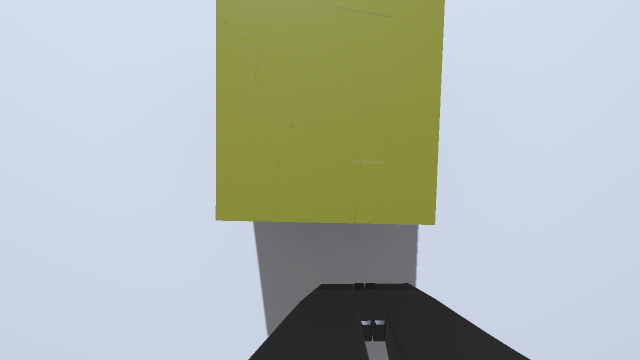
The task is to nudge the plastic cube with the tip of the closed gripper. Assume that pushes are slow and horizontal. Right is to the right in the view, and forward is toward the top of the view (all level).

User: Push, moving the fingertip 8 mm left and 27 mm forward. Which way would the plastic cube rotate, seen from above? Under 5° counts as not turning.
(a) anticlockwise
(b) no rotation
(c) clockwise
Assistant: b
